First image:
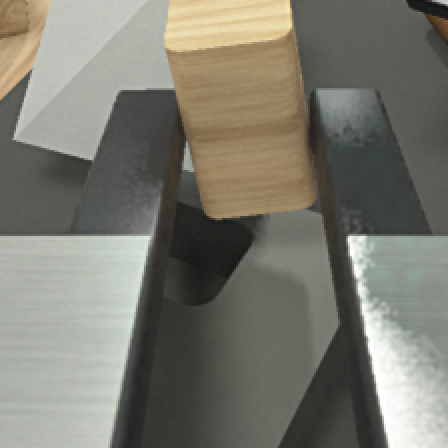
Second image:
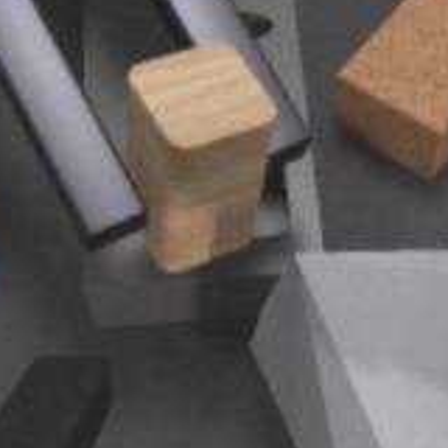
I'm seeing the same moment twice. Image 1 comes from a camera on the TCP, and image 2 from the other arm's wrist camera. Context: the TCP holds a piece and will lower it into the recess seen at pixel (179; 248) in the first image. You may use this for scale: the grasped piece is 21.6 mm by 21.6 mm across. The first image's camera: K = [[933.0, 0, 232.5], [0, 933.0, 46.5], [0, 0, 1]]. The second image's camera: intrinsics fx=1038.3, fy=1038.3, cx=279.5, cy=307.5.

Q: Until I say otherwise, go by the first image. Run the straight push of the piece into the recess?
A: No. Tilt the piece's rear end 10 degrees right, pivoting on its bottom. Roll it 25 degrees clockwise, as seen from its rear end. Move the piece 15.3 mm left and 8.3 mm to the near side. Then push it straight in.
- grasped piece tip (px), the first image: (259, 176)
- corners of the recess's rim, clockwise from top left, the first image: (155, 193), (261, 230), (206, 313), (91, 268)
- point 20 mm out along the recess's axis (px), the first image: (177, 167)
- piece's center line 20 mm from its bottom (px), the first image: (243, 93)
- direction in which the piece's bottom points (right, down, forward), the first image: [0.16, 0.84, 0.53]
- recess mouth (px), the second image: (234, 192)
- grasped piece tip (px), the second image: (188, 221)
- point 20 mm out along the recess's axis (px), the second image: (230, 138)
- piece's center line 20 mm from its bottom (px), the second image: (195, 157)
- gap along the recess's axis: 11.4 mm
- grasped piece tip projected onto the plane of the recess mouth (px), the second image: (192, 249)
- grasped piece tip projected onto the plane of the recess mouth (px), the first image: (257, 220)
